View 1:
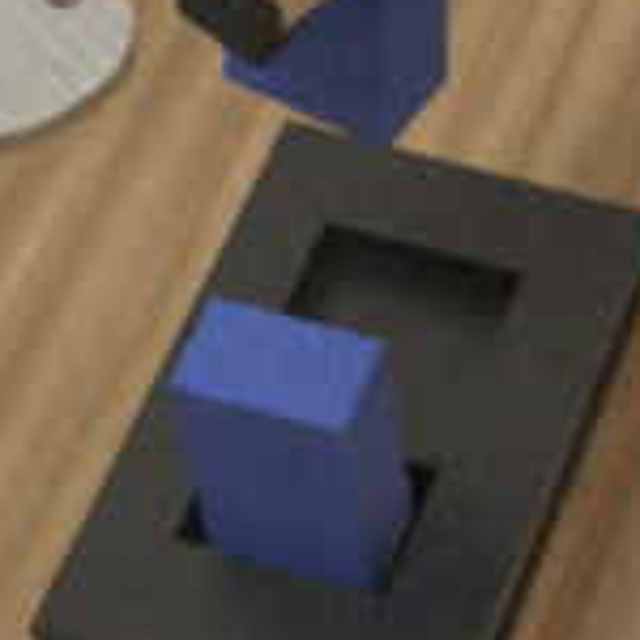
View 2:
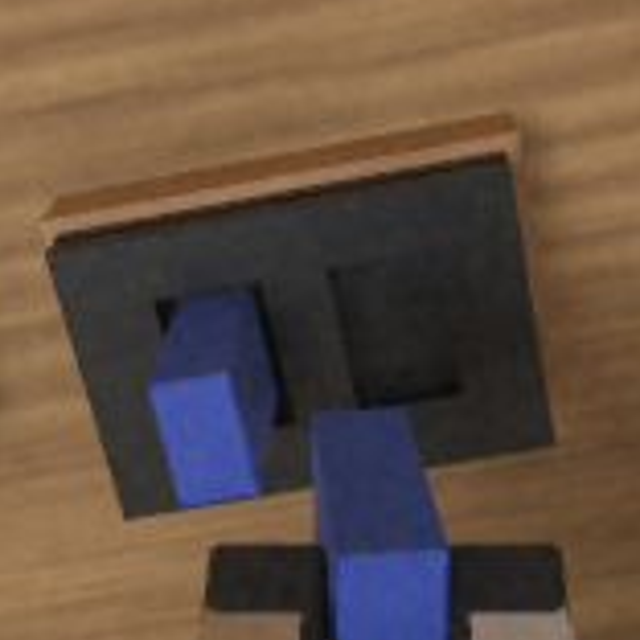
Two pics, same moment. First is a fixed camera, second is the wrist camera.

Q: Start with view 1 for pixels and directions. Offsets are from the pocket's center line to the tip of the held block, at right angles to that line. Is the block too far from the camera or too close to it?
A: Too close to the camera, by 3.6 mm.

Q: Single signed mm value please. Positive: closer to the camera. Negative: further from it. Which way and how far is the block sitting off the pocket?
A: 3.6

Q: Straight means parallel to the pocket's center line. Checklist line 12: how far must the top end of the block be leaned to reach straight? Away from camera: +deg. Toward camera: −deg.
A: -5°

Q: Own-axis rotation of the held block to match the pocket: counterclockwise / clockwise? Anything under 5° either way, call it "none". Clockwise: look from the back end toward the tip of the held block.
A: counterclockwise

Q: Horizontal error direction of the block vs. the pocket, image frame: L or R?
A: L

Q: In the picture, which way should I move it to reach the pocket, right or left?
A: right
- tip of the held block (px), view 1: (337, 82)
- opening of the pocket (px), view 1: (398, 305)
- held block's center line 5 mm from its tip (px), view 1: (335, 37)
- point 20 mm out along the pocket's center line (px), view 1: (377, 173)
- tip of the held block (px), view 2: (358, 477)
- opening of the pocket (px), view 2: (396, 332)
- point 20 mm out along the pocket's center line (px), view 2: (398, 399)
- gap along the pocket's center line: 37.4 mm
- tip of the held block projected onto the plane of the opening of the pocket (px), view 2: (363, 337)
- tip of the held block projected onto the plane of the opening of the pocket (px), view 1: (380, 341)

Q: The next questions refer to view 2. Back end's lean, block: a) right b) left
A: a

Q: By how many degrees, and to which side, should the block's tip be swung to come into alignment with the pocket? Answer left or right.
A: 7 degrees, right
